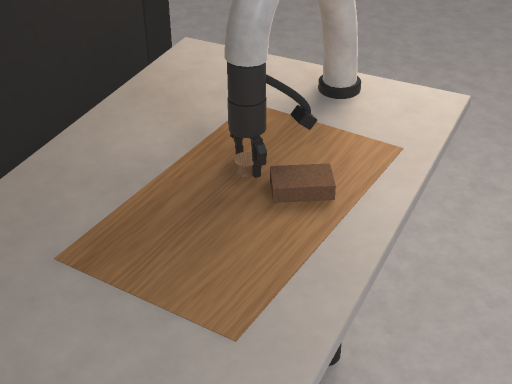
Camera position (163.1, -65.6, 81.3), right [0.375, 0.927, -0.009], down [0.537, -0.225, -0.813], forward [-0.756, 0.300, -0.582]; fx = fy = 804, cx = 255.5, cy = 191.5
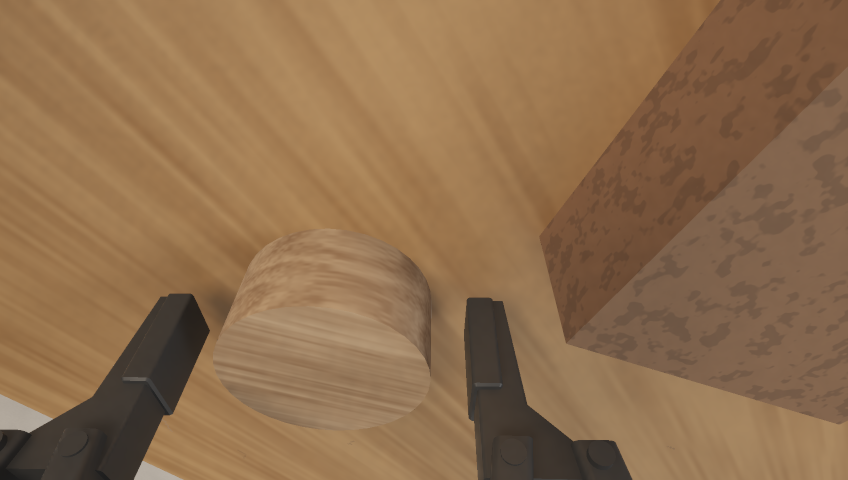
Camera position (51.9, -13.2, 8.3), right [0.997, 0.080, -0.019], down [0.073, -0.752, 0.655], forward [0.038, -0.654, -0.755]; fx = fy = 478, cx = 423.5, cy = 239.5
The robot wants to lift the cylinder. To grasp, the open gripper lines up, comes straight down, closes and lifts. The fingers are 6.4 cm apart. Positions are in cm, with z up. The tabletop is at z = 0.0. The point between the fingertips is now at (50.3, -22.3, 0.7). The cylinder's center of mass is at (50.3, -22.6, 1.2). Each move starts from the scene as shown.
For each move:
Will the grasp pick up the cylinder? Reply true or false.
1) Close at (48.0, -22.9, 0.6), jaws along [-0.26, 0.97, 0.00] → false
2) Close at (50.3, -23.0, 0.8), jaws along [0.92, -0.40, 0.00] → true
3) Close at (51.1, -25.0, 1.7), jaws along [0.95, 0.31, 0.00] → false
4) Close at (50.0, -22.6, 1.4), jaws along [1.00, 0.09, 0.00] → true
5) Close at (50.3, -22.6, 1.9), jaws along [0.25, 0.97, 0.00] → true
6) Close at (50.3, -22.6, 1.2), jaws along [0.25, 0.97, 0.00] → true
